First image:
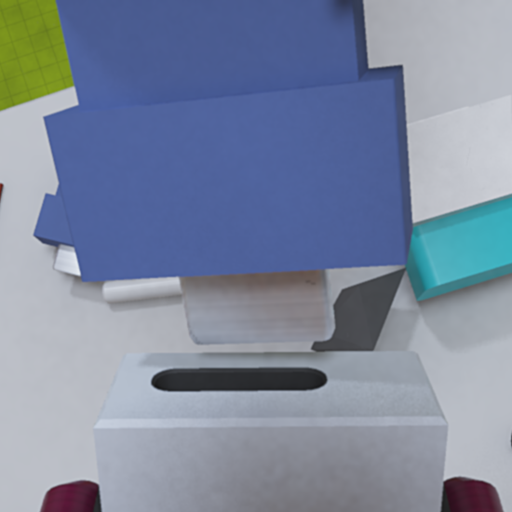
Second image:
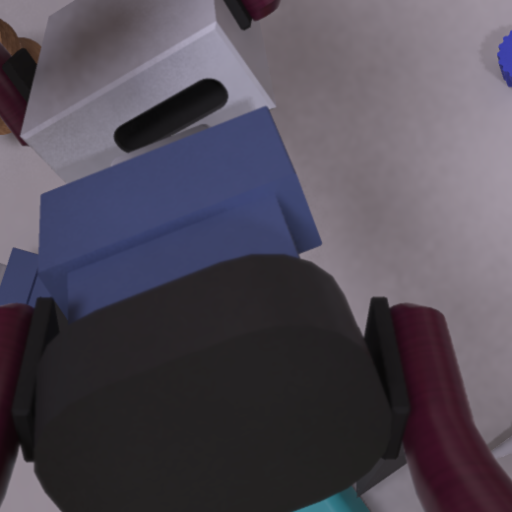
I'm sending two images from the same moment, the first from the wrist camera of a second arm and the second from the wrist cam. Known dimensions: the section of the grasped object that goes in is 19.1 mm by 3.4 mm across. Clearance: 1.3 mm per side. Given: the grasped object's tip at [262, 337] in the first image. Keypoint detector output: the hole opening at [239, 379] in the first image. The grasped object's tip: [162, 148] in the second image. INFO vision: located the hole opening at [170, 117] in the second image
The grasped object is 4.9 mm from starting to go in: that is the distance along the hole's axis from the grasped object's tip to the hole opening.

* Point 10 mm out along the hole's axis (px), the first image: [237, 306]
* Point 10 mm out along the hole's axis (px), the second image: [170, 149]
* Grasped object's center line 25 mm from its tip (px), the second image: [179, 234]
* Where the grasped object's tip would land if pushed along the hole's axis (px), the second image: [162, 132]
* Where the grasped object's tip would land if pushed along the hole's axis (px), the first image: [262, 372]

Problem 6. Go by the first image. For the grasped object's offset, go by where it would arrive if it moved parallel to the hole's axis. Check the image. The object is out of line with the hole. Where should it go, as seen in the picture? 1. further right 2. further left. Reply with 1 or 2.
2

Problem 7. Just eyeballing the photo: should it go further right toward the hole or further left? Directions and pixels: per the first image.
It should go further left.

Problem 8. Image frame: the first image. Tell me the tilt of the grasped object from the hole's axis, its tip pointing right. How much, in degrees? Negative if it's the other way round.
7

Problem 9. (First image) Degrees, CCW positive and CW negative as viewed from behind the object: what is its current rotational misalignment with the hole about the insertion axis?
-13°

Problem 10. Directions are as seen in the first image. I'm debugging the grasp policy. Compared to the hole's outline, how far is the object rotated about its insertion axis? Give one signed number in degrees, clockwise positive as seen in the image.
13°

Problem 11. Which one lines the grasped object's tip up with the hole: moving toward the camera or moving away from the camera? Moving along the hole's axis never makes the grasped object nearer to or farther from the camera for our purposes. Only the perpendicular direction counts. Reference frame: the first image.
Toward

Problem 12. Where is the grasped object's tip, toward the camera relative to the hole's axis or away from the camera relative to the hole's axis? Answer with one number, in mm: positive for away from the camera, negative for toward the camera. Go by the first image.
1.8

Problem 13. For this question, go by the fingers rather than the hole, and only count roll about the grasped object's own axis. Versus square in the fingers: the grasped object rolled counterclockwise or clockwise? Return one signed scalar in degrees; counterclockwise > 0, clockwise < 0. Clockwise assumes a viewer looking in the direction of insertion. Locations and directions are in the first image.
20
